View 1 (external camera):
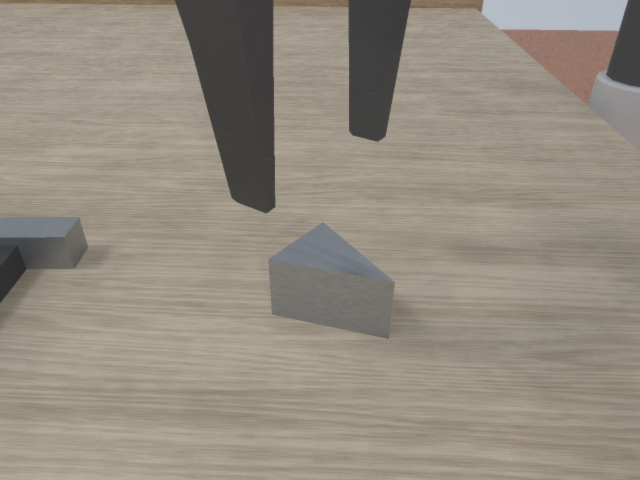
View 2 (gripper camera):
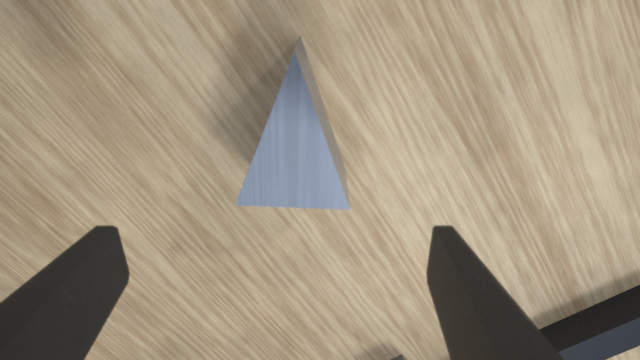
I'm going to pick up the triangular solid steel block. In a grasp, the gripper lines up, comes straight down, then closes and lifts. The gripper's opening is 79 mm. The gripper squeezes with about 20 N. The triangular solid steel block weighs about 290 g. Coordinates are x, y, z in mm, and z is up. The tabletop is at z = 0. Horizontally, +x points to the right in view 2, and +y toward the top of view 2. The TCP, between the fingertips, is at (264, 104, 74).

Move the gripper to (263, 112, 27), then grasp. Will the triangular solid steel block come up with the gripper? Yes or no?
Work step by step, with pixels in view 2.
Open fingertips: (172, 150) and (397, 150)
Their height above the table: 27 mm
Way in: clear.
The fingers overlap it by 7 mm from their tips.
Width at the pads: 33 mm
Once gripped, the pads press on it about 20° from head-on.
Weight: about 290 g
Center of mass: (296, 142), 1 mm horizontally from the middle of where it's gripped
The pads can hold that.
Answer: Yes

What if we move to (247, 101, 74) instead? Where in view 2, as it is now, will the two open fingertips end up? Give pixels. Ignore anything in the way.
(61, 259) and (363, 259)

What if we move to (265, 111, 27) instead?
(179, 152) and (404, 152)
